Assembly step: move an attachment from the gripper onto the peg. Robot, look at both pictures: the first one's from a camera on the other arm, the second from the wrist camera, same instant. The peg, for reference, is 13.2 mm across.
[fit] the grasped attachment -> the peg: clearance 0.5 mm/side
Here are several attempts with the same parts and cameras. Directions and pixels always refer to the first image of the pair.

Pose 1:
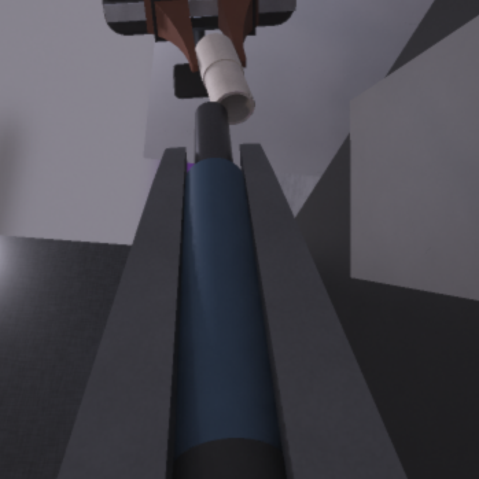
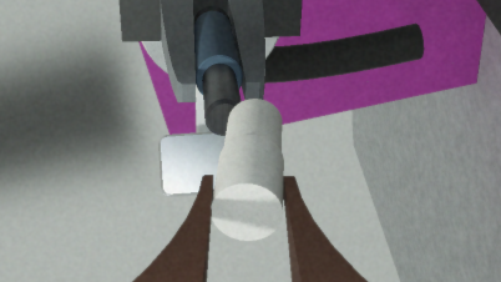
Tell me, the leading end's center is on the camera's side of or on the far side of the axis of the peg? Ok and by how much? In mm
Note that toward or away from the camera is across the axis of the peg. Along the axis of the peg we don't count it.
far side, 0.8 mm

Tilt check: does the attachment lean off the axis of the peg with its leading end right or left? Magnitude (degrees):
right, 7.2 degrees
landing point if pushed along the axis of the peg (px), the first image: (235, 113)
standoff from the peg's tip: 4.2 mm

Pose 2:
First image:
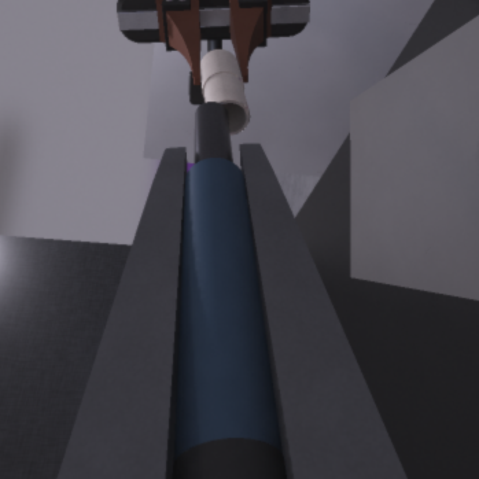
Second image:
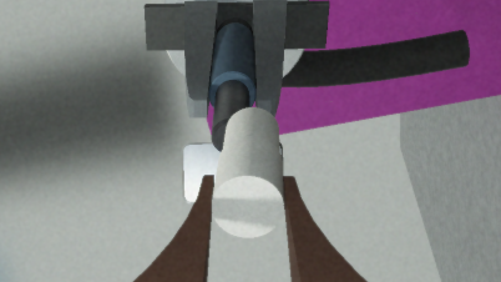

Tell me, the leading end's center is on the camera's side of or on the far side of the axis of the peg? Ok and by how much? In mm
far side, 2.8 mm

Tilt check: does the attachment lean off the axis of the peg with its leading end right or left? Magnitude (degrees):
right, 2.3 degrees
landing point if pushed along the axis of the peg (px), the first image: (229, 119)
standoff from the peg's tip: 0.6 mm

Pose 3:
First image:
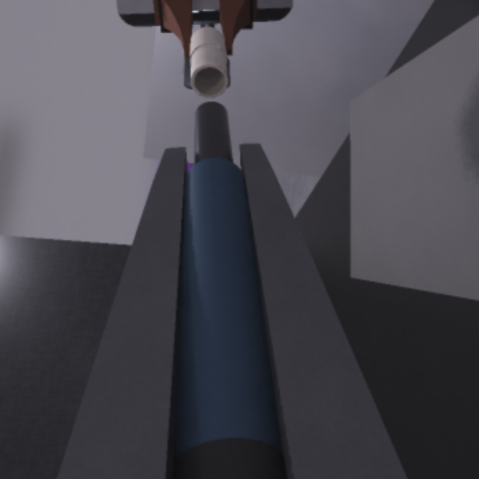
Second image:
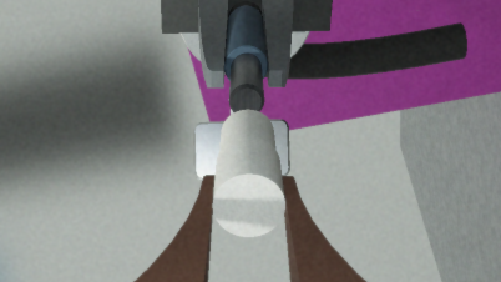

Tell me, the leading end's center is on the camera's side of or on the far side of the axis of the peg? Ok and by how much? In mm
0.0 mm

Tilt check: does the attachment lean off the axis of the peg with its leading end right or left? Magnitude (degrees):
0.0 degrees
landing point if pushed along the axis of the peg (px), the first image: (211, 114)
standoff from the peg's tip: 30.0 mm

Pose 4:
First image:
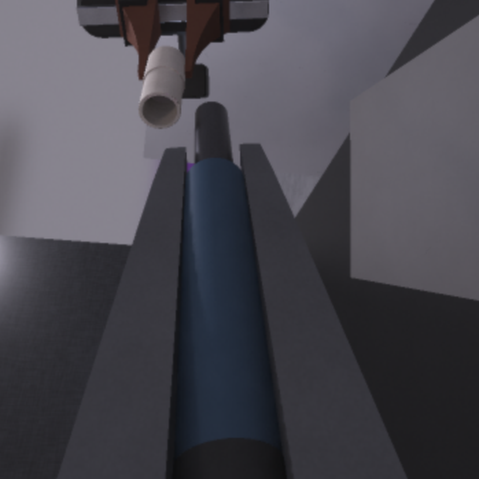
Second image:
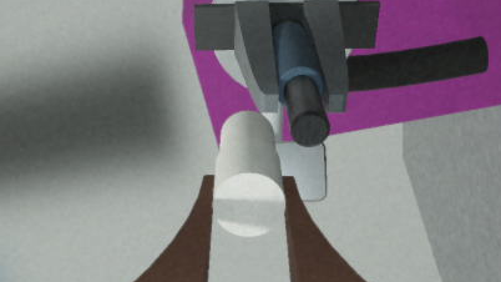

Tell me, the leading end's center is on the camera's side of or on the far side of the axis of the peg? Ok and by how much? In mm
far side, 3.0 mm

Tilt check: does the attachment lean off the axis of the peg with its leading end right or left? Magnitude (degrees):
0.0 degrees
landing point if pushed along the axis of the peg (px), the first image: (158, 118)
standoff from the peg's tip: 5.8 mm
